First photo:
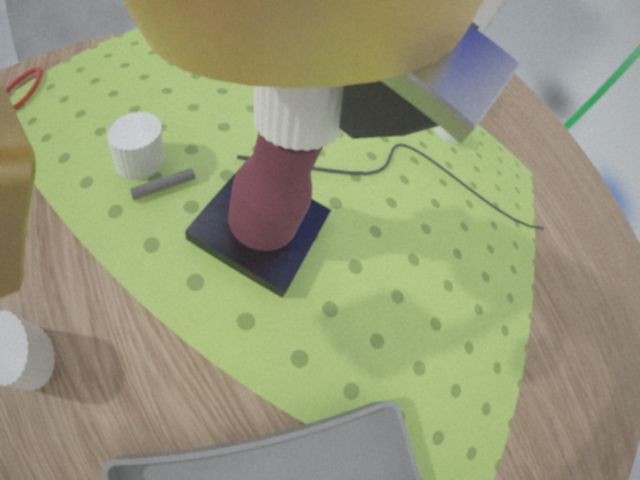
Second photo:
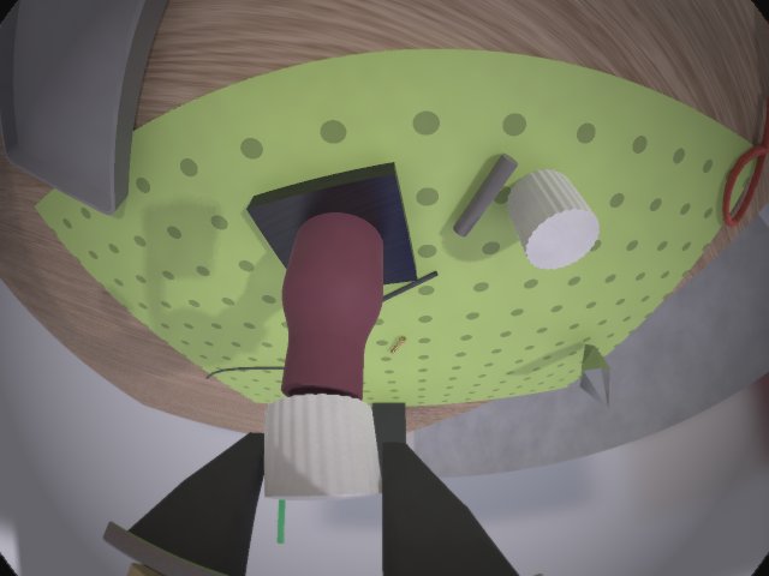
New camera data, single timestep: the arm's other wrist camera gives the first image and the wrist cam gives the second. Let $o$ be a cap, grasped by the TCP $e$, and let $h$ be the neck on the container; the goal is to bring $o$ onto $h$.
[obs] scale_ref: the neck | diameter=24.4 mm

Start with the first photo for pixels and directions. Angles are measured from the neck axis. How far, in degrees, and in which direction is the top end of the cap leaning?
10° to the left
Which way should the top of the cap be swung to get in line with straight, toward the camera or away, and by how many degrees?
Away from the camera, 2°
